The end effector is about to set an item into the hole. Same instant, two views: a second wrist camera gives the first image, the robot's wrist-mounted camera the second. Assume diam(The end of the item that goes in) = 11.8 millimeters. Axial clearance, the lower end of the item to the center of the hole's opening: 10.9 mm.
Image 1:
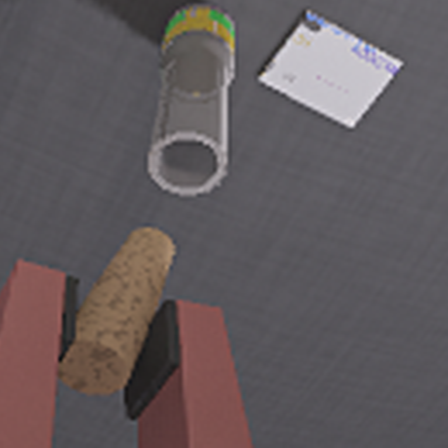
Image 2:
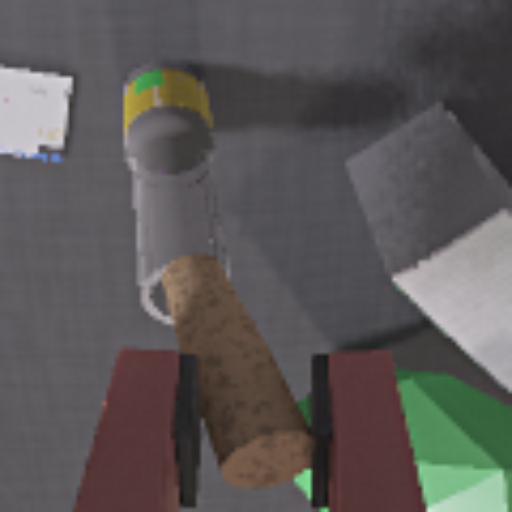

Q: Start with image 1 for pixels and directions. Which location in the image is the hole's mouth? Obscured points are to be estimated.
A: (187, 164)
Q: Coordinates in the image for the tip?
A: (150, 247)
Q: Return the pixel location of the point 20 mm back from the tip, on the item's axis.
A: (121, 303)
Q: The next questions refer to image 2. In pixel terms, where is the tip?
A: (192, 274)
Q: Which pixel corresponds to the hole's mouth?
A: (186, 295)
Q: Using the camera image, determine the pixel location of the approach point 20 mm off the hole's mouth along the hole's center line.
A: (197, 377)
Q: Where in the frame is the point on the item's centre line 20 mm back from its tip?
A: (228, 363)
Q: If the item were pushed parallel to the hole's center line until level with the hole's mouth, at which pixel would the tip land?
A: (186, 232)
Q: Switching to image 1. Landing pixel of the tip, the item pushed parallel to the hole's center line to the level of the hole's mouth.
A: (155, 216)
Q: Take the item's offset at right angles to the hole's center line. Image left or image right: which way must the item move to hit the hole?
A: Image right
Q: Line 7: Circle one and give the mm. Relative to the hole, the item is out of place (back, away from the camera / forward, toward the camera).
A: Back, away from the camera, 14.2 mm
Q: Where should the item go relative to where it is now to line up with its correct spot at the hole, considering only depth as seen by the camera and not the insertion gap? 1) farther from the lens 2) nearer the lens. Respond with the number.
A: 2
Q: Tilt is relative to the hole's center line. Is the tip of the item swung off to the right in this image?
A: Yes.
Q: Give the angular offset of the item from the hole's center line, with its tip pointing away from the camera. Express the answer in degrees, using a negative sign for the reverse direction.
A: 4
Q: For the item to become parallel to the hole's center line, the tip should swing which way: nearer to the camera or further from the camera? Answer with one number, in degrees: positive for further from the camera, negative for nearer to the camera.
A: -4
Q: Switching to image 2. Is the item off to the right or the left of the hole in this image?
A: The right
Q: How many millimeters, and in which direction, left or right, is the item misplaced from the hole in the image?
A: 1.3 mm, right
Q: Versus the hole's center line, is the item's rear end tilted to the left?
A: no
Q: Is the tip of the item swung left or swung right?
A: It's swung left.
